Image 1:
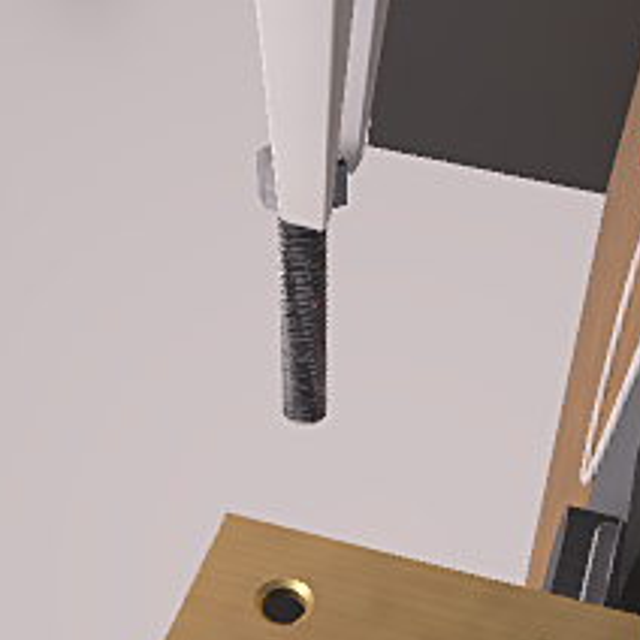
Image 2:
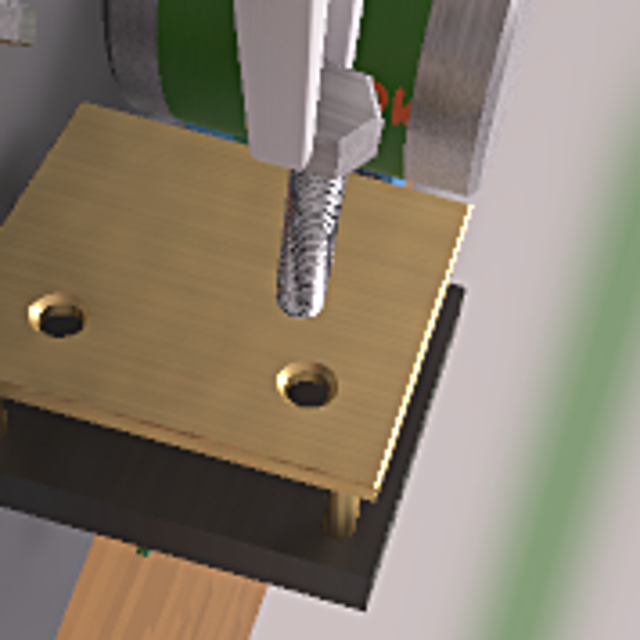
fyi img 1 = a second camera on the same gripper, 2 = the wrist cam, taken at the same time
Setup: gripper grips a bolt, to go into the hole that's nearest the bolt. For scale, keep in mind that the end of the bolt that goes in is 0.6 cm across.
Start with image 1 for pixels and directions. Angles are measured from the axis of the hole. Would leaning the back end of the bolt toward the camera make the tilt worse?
No
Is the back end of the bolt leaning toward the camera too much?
No
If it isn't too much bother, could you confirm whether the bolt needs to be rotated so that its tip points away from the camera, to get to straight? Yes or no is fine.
Yes
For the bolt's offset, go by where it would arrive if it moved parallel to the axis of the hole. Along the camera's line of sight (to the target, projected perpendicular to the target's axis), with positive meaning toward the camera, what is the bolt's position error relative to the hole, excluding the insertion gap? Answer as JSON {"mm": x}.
{"mm": -10.5}
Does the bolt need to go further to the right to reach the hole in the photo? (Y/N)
N
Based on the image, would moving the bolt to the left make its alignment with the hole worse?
No
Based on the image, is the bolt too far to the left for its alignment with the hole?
No
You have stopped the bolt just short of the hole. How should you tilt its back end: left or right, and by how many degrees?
Right, 2°
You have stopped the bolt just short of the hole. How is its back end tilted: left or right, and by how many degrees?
Left, 2°
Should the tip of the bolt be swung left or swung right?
It should be swung left.
